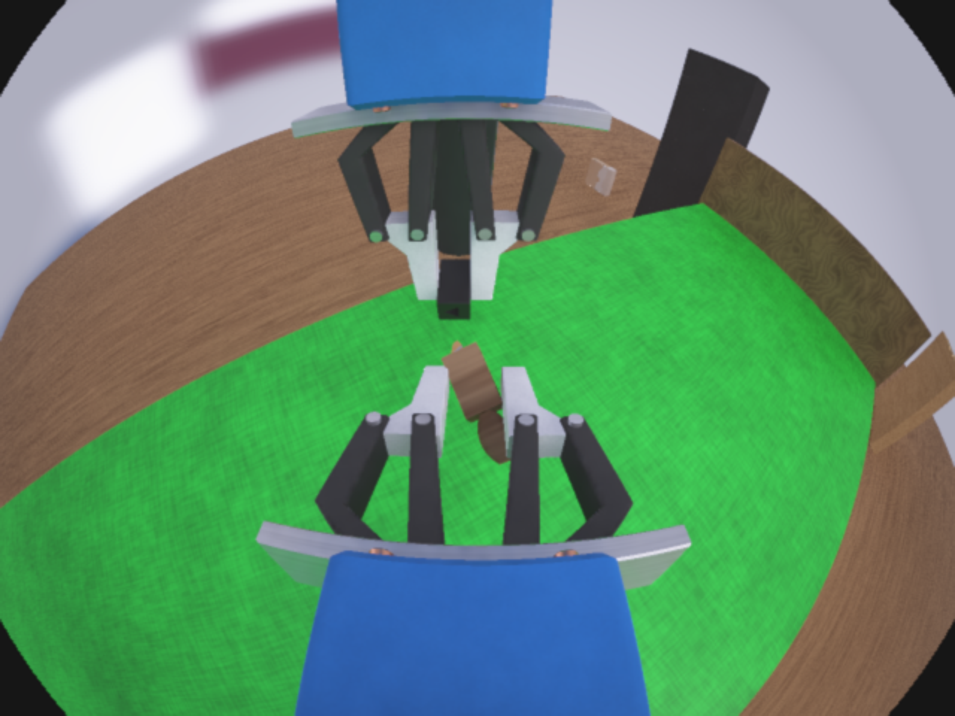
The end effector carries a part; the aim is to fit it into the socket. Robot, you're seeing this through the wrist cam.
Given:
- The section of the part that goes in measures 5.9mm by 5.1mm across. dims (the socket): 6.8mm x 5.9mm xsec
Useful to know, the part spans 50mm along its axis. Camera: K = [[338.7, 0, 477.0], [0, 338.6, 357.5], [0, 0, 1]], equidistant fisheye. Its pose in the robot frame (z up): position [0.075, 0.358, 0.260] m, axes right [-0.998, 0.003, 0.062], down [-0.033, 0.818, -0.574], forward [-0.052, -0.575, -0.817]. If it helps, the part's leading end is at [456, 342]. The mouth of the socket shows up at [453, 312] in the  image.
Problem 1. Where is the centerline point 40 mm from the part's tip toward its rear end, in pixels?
[496, 436]

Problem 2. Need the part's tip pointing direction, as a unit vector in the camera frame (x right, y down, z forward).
[-0.37, -0.84, 0.40]

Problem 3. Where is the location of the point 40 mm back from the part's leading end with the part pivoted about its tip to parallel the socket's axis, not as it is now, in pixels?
[453, 443]

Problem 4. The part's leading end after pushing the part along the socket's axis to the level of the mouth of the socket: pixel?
[457, 316]

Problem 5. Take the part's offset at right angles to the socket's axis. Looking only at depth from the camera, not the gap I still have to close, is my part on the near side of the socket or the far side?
It's on the far side.

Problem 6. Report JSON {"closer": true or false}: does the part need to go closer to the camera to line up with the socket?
{"closer": true}

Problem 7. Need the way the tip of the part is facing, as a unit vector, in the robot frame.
[0.37, -0.92, 0.13]

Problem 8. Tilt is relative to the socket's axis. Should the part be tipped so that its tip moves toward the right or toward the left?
Its tip should move toward the right.

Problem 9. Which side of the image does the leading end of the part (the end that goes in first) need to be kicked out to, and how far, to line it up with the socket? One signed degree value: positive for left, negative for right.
-22°

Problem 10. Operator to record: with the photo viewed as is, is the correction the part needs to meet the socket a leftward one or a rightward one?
Leftward

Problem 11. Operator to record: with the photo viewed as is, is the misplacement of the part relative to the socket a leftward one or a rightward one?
Rightward

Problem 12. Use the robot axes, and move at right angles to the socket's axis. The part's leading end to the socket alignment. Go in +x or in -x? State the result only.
+x

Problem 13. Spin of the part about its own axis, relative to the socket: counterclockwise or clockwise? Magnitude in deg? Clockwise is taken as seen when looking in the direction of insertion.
Hard to tell from this view: somewhere between 23 deg clockwise and 19 deg counterclockwise. A closer look or another angle would help.

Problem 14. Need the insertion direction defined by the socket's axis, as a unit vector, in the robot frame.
[0.00, -0.99, 0.14]
